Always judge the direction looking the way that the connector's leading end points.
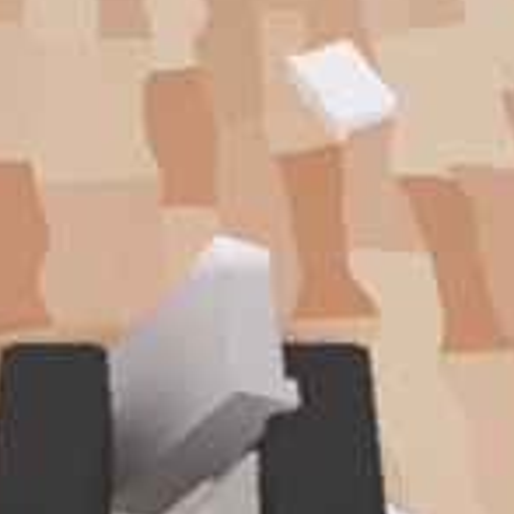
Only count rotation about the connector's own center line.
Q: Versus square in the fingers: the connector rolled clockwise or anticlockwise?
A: clockwise

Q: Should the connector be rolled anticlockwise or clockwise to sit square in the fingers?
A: anticlockwise
